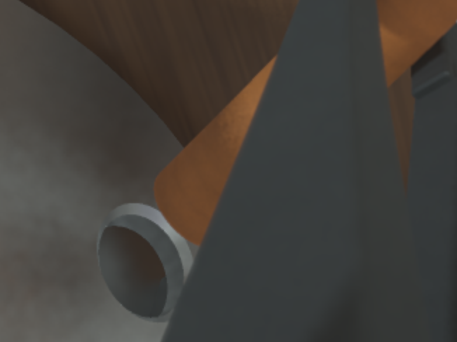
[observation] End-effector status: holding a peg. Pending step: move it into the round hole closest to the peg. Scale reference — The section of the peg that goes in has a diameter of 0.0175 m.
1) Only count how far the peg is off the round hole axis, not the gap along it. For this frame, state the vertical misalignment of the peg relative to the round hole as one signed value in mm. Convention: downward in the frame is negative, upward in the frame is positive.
+3 mm
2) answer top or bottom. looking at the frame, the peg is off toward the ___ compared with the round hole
top
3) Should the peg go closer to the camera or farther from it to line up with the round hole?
Farther
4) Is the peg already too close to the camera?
Yes
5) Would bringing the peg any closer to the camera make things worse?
Yes
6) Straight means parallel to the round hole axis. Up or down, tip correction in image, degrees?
Up 9°
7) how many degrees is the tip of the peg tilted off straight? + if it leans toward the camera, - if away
+4°
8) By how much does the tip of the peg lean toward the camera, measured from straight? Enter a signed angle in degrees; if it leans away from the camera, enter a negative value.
4°
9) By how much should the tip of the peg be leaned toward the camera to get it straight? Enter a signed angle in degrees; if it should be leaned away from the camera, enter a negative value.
-4°
